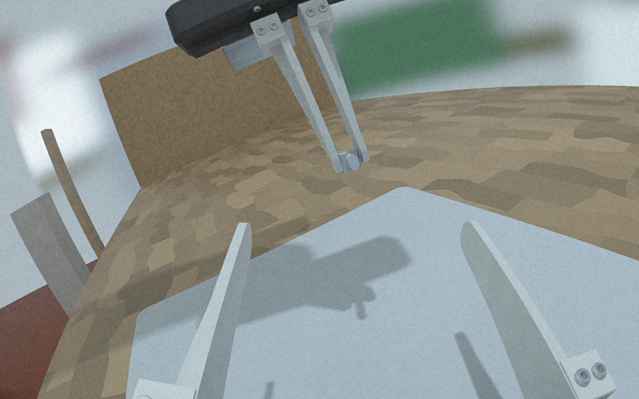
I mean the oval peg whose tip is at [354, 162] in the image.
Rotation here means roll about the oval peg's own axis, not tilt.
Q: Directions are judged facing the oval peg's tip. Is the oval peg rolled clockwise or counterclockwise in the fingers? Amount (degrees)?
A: Clockwise, 7°
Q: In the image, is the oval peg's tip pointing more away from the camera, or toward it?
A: Toward
